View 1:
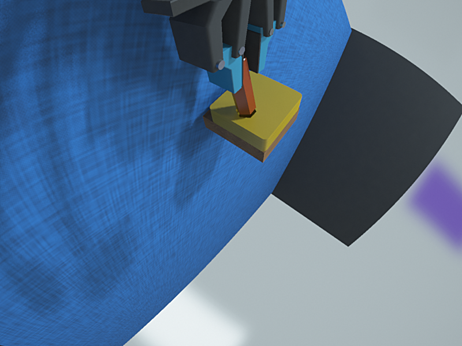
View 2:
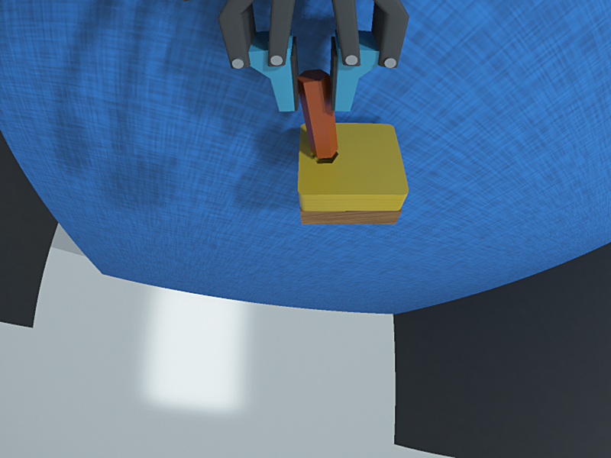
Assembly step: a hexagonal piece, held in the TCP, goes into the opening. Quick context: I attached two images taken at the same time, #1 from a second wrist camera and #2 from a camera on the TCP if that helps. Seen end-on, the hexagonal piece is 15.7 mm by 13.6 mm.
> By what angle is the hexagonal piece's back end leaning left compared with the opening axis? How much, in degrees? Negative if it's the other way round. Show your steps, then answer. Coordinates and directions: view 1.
Tip at (246, 107)
20 mm back along its center line: (241, 90)
If it were straight, that would be at (245, 89)
The difference has a component of 4.2 px left
At about 1.44 px/mm, that's 4.2 / 1.44 = 2.9 mm
Its back end leans asin(2.9 / 20) = 8° that way, so its tip points right
Final answer: +8
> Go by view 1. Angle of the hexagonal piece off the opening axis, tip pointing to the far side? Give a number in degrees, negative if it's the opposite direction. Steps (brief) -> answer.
If it were straight, the hexagonal piece would be seen about 42° from end-on
It's seen about 41° from end-on
Its back end leans 42 - 41 = 1° to the near side, so its tip points to the far side
Final answer: +1
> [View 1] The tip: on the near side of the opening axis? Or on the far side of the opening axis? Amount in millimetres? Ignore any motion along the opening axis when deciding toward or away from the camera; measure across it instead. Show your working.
View 1: tip at (246, 107), opening at (246, 110)
View 2: tip at (324, 150), opening at (324, 154)
Let g be the gap along the axis, d the offset away from view 1's camera, and s the offset to the right in view 1
s ≈ 0.1 mm
In view 1 it looks 2.1 mm out along the axis: 0.66 g + 0.75 d = 2.1
In view 2 it looks 0.0 mm across the axis (right is positive): 0.79 d + 0.61 s = 0.0
Solving: g = 3.3 mm, d = -0.1 mm
Final answer: near side, 0.1 mm
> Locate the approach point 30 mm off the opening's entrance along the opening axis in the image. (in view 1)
(245, 82)
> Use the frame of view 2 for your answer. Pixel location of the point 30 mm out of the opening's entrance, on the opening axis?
(324, 115)
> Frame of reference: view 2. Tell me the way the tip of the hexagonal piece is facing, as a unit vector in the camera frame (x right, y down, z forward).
[0.16, 0.52, 0.84]
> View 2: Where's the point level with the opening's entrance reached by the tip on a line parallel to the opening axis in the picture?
(324, 154)
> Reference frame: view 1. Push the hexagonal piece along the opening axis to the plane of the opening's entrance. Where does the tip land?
(246, 110)
